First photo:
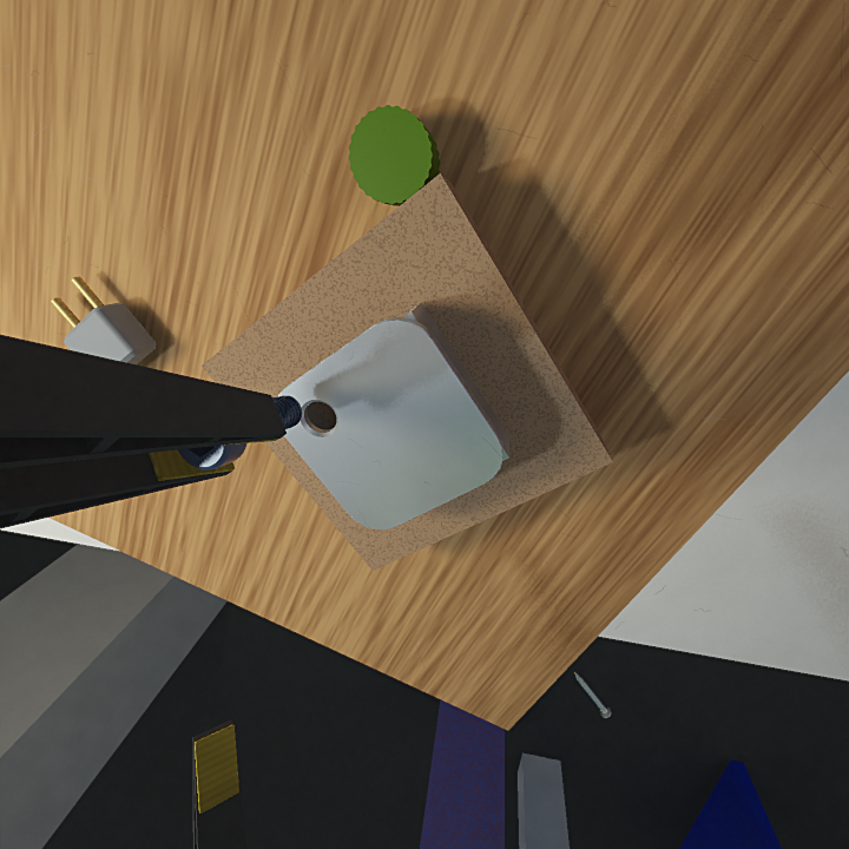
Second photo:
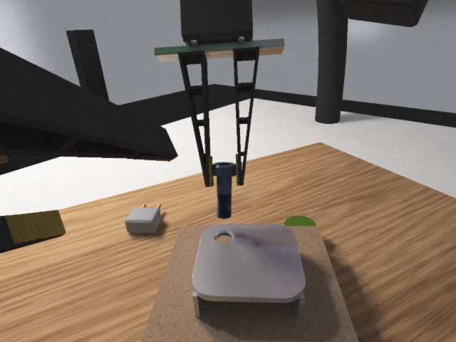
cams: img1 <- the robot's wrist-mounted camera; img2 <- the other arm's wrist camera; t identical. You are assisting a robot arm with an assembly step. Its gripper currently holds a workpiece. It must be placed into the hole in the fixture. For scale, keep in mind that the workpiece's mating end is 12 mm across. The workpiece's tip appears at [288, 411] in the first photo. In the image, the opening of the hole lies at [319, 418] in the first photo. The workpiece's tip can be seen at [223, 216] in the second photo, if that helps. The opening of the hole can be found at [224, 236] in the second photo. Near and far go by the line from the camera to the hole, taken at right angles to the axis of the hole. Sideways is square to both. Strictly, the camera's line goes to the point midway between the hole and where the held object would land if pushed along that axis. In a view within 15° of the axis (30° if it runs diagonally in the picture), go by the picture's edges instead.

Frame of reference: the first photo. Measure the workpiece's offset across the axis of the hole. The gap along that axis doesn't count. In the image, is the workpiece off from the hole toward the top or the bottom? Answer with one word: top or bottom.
top

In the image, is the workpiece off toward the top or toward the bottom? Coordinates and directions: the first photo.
Top

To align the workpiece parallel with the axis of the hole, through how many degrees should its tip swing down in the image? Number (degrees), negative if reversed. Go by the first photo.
-13

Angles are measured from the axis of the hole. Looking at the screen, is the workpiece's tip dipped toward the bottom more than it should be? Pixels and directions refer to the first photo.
Yes
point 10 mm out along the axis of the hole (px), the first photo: [308, 429]
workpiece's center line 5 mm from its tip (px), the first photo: [280, 413]
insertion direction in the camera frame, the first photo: [0.16, -0.39, 0.91]
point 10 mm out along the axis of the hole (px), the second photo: [223, 226]
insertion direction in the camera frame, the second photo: [0.04, 0.89, 0.45]
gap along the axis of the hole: 12.3 mm
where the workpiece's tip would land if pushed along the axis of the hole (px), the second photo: [224, 228]
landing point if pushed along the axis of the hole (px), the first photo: [302, 399]

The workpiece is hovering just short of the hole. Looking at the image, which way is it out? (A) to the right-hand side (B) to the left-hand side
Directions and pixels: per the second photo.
A
